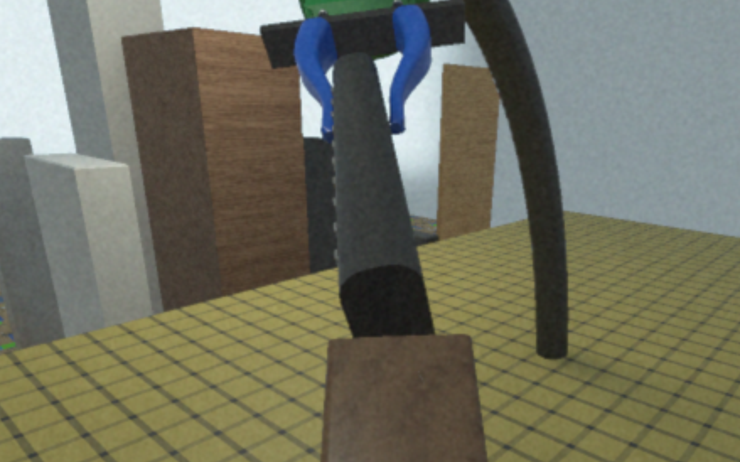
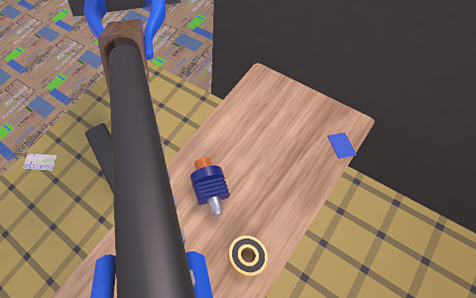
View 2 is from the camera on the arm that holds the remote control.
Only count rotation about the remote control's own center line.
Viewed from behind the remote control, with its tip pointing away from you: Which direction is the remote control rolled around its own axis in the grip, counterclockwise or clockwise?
Clockwise
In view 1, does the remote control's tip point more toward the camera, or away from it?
Toward
